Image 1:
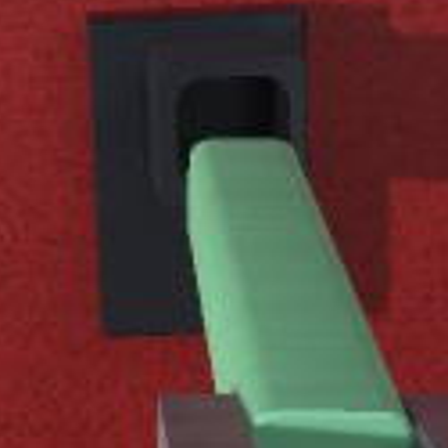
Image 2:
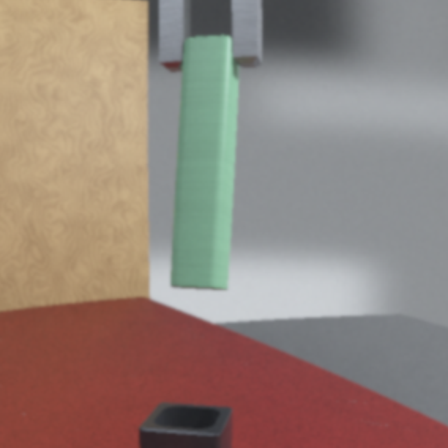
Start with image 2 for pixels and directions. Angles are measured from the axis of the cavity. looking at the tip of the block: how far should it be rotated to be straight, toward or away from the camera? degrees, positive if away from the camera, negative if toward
+8°

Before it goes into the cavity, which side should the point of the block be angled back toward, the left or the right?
It should be angled back toward the right.

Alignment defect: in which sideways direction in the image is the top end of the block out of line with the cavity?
Right

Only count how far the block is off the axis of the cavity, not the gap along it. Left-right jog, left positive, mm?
4.4 mm

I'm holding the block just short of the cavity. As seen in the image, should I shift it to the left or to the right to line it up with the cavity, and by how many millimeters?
To the left, 4.4 mm
